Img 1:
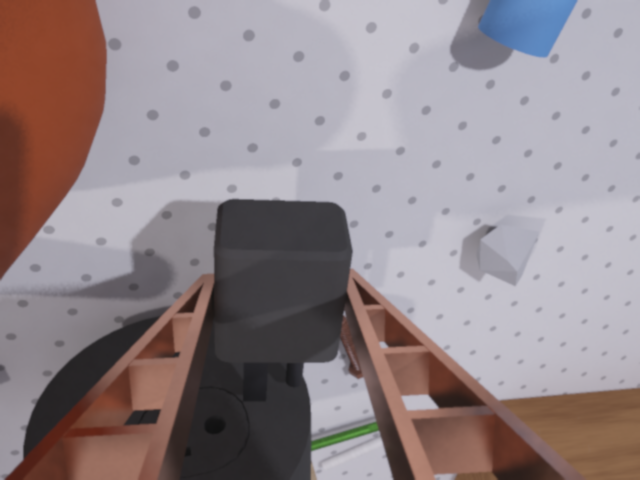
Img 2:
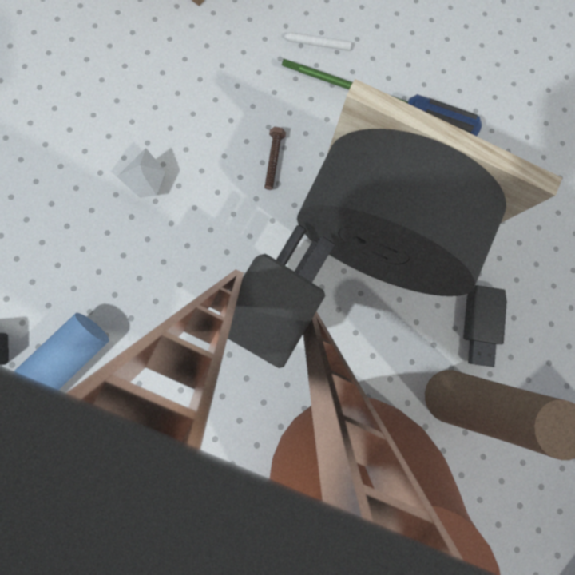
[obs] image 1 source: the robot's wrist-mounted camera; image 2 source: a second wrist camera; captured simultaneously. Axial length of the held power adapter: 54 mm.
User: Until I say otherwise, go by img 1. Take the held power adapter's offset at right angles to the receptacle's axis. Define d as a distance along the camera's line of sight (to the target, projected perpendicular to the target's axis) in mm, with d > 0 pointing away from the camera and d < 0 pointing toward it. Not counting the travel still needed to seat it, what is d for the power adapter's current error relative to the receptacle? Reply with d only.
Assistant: 8.1
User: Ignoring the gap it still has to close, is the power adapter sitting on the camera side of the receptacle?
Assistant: No
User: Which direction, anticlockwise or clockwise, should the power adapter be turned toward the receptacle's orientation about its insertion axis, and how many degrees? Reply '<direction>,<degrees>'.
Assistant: anticlockwise,11
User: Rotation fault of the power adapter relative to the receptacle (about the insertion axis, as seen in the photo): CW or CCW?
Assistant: CW
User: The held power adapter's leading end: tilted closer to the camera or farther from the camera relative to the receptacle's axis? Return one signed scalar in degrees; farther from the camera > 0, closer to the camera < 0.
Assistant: -2
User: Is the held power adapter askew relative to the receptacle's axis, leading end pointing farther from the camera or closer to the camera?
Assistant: Closer
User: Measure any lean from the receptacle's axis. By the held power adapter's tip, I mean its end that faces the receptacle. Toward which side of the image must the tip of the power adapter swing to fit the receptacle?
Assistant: Right
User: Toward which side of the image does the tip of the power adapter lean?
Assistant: Left
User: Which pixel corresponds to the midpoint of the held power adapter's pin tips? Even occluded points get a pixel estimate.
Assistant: [272, 382]
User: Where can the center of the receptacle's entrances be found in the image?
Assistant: [193, 429]
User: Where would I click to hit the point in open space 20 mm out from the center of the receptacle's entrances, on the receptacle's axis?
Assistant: [184, 382]
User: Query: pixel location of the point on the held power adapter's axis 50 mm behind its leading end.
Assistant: [282, 238]
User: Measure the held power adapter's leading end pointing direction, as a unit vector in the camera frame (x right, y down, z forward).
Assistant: [-0.09, 0.80, 0.59]
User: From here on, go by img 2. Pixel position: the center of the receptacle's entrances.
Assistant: [372, 246]
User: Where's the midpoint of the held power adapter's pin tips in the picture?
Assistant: [313, 235]
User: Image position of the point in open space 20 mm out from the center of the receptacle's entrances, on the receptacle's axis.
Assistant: [352, 290]
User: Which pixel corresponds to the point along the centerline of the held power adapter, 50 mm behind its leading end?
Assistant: [251, 338]
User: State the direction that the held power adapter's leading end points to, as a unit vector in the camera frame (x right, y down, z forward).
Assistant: [0.51, -0.85, 0.11]
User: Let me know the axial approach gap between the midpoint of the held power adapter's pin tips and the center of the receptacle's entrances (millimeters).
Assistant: 4.4 mm
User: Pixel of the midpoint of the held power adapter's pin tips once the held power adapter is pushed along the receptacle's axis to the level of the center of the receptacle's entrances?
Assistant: [318, 225]
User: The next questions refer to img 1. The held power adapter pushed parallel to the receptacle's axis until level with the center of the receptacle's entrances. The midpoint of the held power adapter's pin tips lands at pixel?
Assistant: [273, 391]
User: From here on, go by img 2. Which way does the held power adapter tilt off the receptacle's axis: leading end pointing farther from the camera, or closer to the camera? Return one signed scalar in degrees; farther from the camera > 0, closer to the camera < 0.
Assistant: -1
